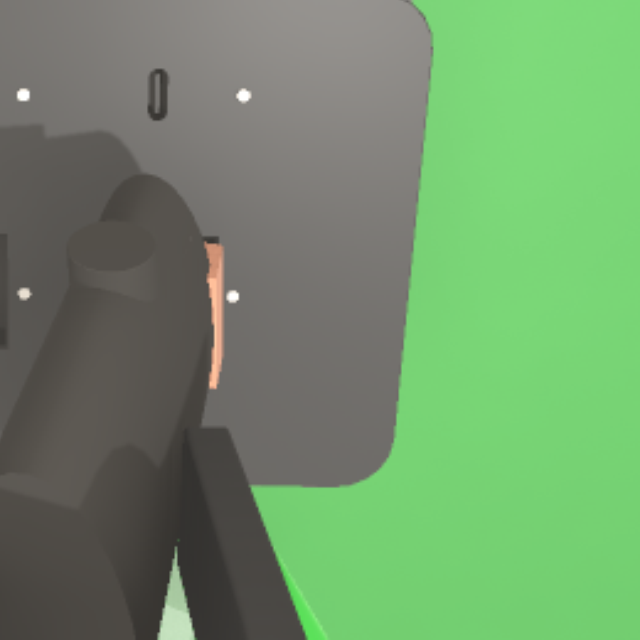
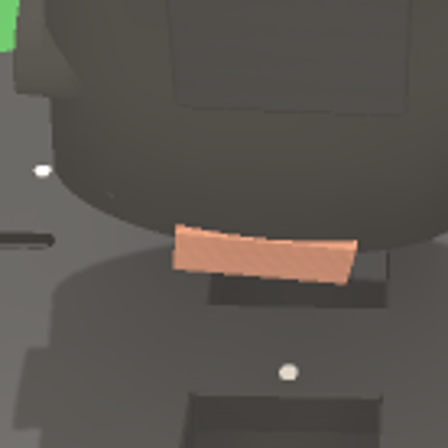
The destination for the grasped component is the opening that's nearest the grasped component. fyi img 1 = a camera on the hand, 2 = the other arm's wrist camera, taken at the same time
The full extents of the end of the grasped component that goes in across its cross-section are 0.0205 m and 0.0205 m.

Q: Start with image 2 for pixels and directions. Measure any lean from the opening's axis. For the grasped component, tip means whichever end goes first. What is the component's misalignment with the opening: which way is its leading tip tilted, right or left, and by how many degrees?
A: Left, 8 degrees

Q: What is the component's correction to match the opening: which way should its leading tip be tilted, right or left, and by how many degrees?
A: Right, 8 degrees

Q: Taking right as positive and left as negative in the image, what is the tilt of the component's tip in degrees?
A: -8°

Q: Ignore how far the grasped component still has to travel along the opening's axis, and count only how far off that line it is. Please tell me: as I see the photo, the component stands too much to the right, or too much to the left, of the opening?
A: Too much to the left

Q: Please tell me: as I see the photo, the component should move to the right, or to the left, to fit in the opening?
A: To the right

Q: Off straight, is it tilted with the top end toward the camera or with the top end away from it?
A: Top toward

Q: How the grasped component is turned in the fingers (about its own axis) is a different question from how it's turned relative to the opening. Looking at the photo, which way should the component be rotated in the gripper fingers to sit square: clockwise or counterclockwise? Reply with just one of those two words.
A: clockwise

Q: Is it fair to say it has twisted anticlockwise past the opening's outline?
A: Yes

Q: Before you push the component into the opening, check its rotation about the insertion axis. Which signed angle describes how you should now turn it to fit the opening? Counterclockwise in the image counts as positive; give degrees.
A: -3°

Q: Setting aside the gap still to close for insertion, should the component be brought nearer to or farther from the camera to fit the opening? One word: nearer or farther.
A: nearer

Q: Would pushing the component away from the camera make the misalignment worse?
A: Yes

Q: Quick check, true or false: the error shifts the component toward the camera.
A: False
